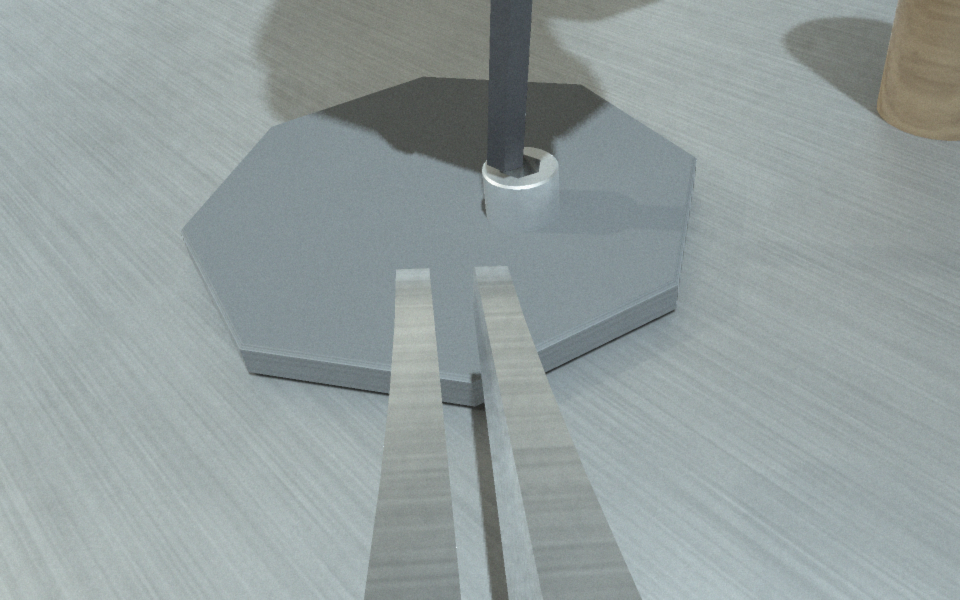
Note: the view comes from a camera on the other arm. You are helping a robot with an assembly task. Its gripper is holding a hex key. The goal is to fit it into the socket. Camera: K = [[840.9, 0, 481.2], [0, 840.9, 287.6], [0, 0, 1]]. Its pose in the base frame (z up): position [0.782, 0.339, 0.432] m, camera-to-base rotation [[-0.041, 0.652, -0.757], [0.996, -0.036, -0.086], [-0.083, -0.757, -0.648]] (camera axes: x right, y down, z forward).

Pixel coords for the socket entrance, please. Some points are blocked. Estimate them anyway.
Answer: (520, 165)
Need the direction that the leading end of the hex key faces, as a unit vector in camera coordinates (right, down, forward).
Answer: [-0.01, 0.70, 0.72]
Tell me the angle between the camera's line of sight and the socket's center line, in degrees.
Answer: 58°
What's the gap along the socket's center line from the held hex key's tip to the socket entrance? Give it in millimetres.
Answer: 2 mm
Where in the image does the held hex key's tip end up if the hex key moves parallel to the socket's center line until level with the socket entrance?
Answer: (505, 168)
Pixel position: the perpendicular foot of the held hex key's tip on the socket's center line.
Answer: (519, 158)
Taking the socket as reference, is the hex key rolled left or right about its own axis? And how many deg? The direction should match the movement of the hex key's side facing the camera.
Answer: right, 3°
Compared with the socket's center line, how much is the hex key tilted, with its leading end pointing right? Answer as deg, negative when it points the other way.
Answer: -5
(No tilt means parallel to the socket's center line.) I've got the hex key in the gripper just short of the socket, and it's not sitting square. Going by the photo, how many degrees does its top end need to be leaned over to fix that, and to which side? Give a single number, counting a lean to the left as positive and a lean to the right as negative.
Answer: 5°
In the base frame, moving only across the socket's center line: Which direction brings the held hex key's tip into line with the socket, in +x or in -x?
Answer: -x
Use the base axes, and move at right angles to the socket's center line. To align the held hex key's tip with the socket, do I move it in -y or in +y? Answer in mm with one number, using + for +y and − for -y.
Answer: +3
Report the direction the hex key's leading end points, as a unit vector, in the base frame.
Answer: [-0.09, -0.10, -0.99]
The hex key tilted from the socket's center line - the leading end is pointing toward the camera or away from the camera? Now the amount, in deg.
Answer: away, 5°
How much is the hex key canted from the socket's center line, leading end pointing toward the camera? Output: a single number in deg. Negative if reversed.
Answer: -5
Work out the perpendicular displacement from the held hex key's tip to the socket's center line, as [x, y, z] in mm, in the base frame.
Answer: [-0.6, 2.7, 0.0]
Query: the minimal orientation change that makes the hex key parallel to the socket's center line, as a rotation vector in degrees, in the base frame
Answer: [6, -5, 0]
